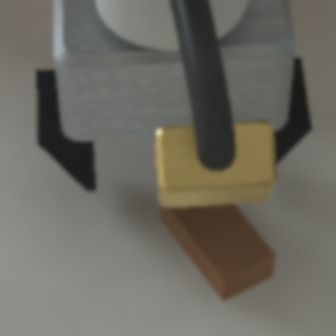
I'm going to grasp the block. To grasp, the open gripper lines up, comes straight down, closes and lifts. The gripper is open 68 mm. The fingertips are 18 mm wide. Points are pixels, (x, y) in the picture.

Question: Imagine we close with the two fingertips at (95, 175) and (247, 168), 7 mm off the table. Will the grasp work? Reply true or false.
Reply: false
